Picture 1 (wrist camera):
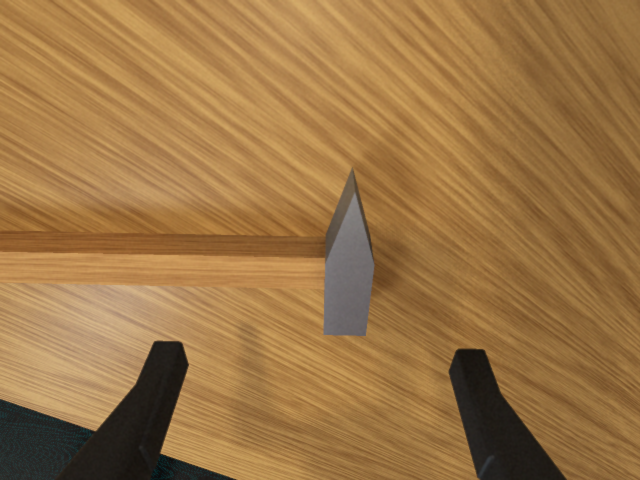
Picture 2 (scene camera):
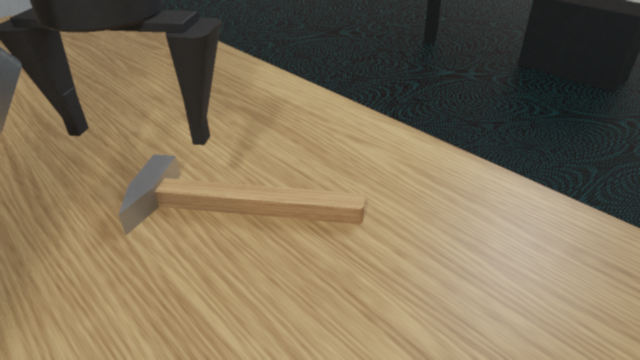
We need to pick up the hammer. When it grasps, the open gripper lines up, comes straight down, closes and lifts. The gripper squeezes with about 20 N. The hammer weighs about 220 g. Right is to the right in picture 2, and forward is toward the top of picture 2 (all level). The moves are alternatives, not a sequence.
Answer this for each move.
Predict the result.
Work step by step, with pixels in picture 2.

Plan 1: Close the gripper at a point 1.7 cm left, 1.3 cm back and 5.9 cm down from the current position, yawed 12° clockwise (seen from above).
Open fingertips: [87, 200] and [176, 224]
Their height above the table: 0.8 cm
Way in: clear.
The fingers overlap it by 1.2 cm from their tips.
Width at the pads: 1.2 cm
Once gripped, the pads press on it about 15° from head-on.
Weight: about 220 g
Center of mass: [163, 188], 3.2 cm horizontally from the middle of where it's gripped
The pads can hold that.
Answer: It's held firmly, and lifts cleanly.

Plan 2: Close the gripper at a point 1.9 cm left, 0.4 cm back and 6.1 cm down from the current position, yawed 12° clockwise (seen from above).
Open fingertips: [91, 195] and [178, 219]
Their height above the table: 0.6 cm
Way in: clear.
The fingers overlap it by 1.5 cm from their tips.
Width at the pads: 1.7 cm
Once gripped, the pads press on it about 15° from head-on.
Weight: about 220 g
Center of mass: [163, 188], 2.5 cm horizontally from the middle of where it's gripped
The pads can hold that.
Answer: It's held firmly, and lifts cleanly.
